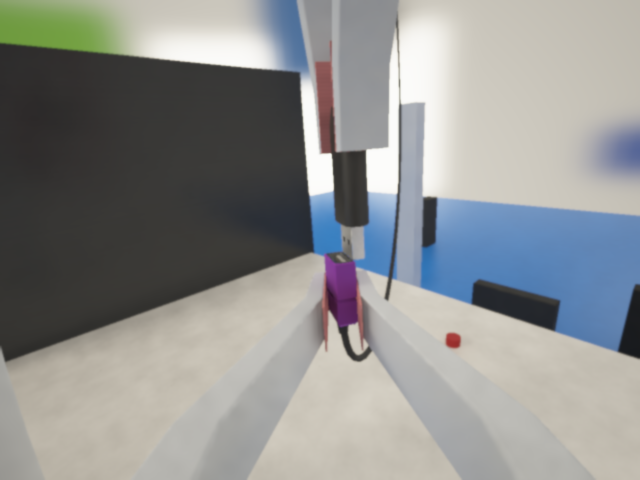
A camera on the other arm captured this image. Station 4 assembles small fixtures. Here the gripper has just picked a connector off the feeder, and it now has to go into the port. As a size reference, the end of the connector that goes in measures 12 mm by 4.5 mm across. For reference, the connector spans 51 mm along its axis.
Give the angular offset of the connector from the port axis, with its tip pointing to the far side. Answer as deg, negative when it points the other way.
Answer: 0.0
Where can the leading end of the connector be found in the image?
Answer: (353, 255)
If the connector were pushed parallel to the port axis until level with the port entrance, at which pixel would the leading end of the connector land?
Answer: (353, 255)
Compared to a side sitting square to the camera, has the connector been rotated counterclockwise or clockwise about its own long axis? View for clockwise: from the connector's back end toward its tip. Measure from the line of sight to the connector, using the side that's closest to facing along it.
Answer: counterclockwise
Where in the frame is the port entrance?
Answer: (338, 257)
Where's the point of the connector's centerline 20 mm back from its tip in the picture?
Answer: (350, 200)
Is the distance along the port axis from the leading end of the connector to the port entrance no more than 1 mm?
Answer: yes
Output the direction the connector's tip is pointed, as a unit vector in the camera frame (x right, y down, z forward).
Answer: [0.07, 0.97, 0.24]
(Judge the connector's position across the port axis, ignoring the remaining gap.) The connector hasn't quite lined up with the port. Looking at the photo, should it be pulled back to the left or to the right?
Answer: It should be pulled back to the left.
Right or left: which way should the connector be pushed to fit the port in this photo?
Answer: It should be pushed to the left.
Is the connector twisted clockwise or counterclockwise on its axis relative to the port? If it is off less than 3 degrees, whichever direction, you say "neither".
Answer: neither
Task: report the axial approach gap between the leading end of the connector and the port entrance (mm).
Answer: 0.1
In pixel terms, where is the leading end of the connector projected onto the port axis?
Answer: (338, 256)
